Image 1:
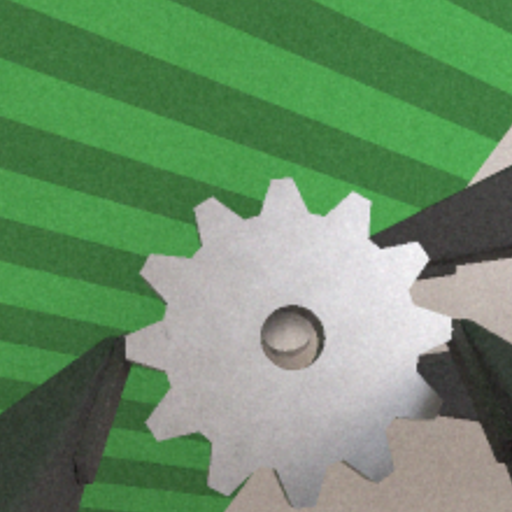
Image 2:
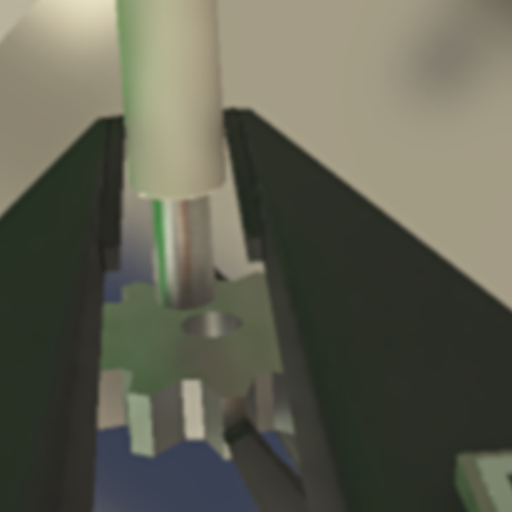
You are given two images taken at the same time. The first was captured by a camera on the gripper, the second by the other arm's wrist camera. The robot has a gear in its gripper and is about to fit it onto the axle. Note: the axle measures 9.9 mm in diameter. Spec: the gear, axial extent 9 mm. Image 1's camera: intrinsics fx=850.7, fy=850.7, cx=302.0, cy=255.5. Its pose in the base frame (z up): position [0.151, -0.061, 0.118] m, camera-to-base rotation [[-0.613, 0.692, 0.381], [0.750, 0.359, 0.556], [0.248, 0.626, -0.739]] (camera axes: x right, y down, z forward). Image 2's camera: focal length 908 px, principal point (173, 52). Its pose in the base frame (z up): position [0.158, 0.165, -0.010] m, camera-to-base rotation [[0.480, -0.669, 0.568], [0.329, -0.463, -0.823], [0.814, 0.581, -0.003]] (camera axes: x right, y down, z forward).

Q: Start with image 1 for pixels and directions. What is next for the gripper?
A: Swing the gear's rear end 6° left, pivoting on its leading end. Shift the gear 4 mm toward the top of the picture. Then slide it straight on.
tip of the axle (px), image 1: (286, 322)
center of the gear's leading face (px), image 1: (287, 342)
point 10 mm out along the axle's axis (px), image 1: (285, 316)
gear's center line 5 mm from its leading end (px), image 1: (290, 339)
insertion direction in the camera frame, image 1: [-0.01, 0.18, 0.98]
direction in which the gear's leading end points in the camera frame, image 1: [-0.12, 0.19, 0.97]
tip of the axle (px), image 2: (185, 295)
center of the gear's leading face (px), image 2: (211, 324)
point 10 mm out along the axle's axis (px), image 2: (189, 350)
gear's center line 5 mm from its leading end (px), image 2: (213, 352)
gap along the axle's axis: 6 mm
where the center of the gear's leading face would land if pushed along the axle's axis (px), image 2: (209, 293)
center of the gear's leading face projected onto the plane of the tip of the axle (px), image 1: (287, 344)
